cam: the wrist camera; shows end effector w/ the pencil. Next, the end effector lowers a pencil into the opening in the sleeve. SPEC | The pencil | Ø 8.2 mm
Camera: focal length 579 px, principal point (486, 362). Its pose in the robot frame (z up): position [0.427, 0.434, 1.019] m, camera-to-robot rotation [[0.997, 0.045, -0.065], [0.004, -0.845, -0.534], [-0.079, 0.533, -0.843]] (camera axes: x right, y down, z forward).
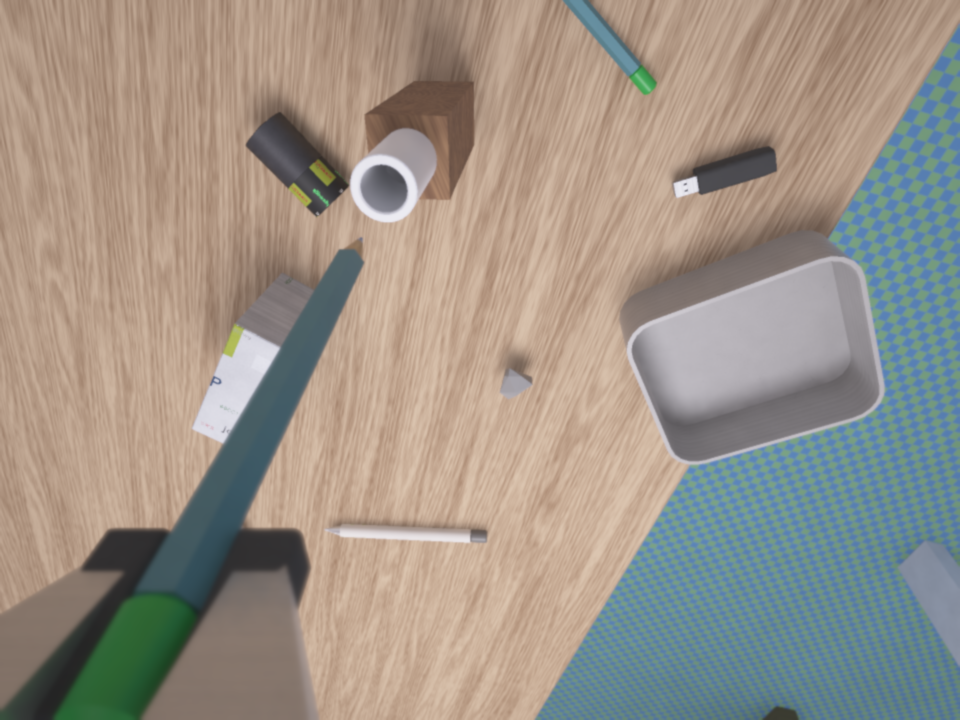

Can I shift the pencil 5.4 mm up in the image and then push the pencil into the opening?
Not yet. Swing the pencil's tail end 5 degrees left, pivoting on its leading end. Then make that move, and slide it straight in.

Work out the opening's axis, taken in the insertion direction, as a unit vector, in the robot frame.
[0.00, 0.00, -1.00]

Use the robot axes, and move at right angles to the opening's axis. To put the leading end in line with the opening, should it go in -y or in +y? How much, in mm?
5.4 mm +y

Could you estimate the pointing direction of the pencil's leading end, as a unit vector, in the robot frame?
[-0.08, -0.01, -1.00]

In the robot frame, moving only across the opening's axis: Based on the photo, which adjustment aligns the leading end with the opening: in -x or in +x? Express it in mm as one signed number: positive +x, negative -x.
-0.1

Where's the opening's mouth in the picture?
(383, 189)

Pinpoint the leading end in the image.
(361, 238)

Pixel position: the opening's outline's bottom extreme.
(385, 213)

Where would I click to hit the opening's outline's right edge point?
(407, 190)

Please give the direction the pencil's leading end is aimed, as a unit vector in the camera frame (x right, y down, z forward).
[0.00, -0.53, 0.85]

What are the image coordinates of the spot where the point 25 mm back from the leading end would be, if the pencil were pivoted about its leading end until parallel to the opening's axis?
(335, 274)

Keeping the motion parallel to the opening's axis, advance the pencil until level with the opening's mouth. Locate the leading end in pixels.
(385, 206)
